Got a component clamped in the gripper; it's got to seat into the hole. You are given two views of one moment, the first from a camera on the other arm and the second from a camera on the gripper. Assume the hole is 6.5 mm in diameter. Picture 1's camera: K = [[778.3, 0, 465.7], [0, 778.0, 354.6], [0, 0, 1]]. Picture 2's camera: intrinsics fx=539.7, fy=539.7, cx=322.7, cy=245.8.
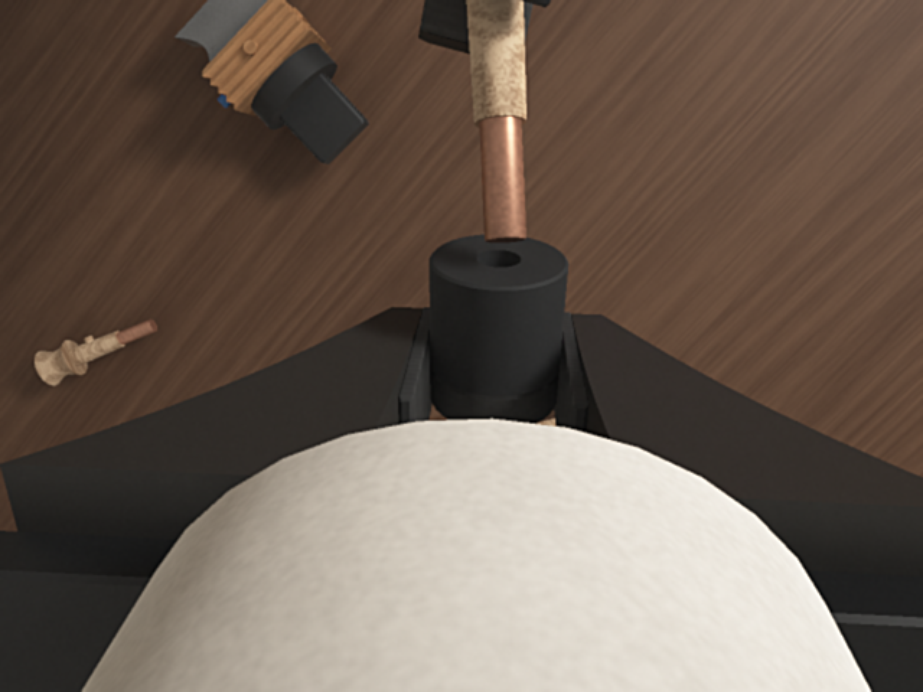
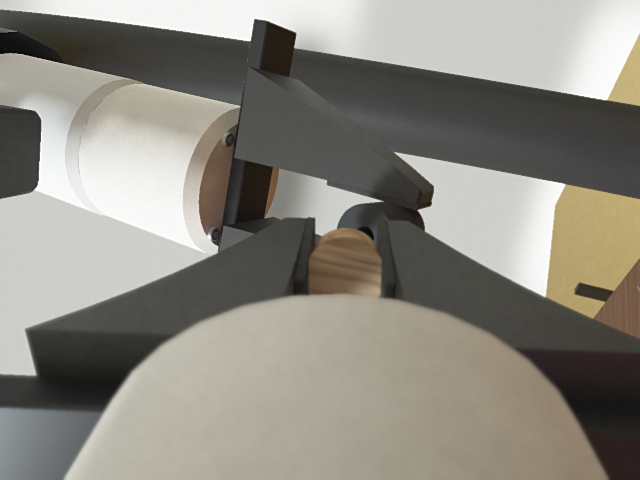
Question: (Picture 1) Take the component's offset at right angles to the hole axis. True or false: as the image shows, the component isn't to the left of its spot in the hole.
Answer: True
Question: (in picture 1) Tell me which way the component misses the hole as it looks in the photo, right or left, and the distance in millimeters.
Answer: Right, 1 millimeter
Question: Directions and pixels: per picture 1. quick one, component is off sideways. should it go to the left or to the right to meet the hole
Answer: to the left
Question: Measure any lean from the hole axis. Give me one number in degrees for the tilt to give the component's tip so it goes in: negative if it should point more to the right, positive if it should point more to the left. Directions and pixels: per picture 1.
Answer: +5°
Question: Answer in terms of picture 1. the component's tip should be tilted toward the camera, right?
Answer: no
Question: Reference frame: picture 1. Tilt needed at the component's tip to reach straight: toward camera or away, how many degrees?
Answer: Away, 29°
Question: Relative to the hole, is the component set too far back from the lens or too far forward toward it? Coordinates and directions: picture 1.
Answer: Too far forward toward the lens, 4 mm.
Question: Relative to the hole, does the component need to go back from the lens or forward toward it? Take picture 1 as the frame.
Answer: Back from the lens, 4 mm.
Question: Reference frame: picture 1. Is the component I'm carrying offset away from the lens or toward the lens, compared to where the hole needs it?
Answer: It's offset toward the lens.
